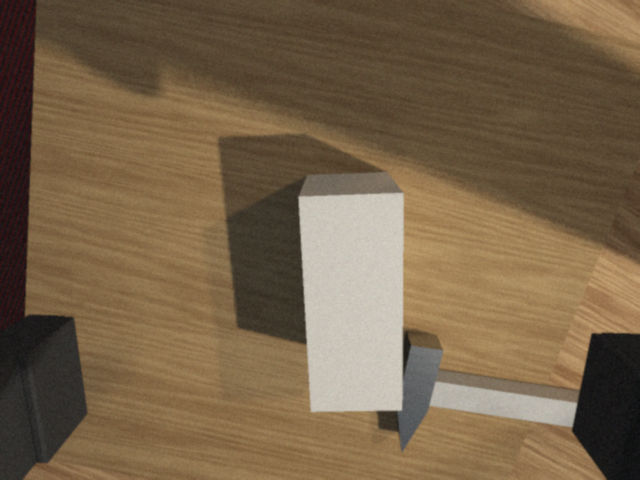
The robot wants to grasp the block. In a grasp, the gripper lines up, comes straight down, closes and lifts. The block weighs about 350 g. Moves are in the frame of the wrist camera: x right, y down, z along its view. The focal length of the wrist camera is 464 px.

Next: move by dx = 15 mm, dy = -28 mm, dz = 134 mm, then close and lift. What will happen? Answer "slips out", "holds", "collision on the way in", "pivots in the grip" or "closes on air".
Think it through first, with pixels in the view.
Open fingertips: (251, 235) and (457, 241)
Their height above the table: 62 mm
Way in: clear.
The fingers overlap it by 7 mm from their tips.
Width at the pads: 49 mm
Once gripped, the pads press on it head-on.
Weight: about 350 g
Center of mass: (351, 284), 35 mm horizontally from the middle of where it's gripped
The pads can hold that.
Answer: holds

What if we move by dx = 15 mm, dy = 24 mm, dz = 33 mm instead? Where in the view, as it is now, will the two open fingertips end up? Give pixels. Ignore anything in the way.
(196, 418) and (565, 431)

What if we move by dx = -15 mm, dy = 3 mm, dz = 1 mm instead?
(10, 377) and (502, 394)

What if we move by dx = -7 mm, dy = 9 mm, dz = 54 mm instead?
(146, 348) and (462, 358)

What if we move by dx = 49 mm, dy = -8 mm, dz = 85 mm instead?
(321, 286) and (584, 294)

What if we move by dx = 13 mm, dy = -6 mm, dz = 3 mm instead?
(152, 332) and (634, 348)

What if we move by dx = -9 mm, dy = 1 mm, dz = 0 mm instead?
(36, 370) and (532, 387)
